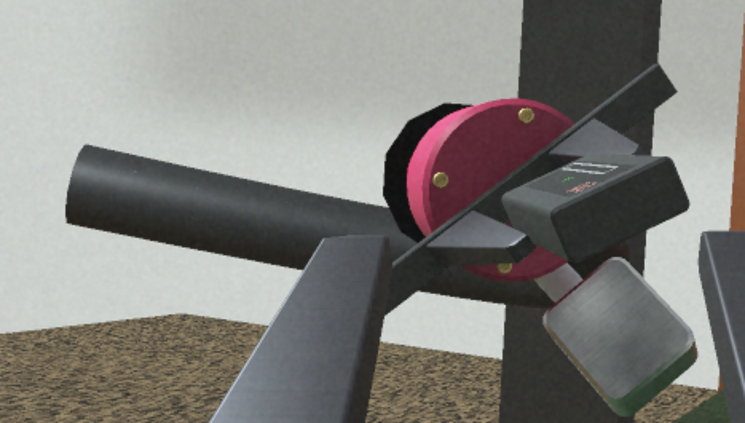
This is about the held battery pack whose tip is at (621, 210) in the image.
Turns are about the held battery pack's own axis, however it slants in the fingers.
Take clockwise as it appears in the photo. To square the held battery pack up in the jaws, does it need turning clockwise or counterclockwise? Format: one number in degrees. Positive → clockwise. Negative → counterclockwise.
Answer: -12

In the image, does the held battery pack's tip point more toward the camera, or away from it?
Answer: Toward
